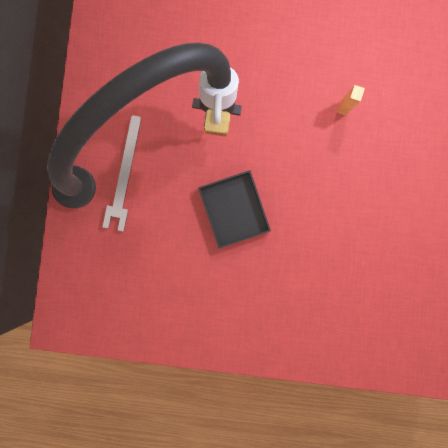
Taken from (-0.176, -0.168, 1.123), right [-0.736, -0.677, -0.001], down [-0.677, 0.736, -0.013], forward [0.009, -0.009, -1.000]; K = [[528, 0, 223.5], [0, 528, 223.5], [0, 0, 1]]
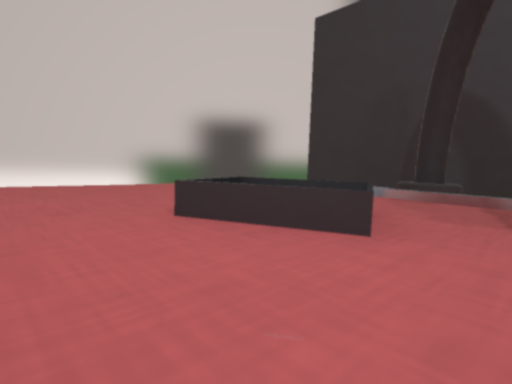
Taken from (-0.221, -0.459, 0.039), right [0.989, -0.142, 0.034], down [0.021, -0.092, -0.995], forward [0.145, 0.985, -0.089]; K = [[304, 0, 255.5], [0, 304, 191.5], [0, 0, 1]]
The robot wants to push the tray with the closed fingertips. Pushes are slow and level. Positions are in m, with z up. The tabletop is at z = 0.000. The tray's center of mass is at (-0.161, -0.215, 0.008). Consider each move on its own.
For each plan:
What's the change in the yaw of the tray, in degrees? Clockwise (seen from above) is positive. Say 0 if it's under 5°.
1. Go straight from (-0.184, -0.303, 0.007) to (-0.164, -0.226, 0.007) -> 0
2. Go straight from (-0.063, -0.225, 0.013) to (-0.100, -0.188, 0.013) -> -19
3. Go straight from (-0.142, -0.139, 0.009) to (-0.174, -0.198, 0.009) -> -9
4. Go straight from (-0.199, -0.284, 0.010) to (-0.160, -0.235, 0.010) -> -6
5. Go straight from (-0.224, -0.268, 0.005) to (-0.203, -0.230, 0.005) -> 15
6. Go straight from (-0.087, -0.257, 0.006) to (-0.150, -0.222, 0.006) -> 0
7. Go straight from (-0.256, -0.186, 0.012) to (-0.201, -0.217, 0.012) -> -12
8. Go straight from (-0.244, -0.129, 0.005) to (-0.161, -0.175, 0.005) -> 26
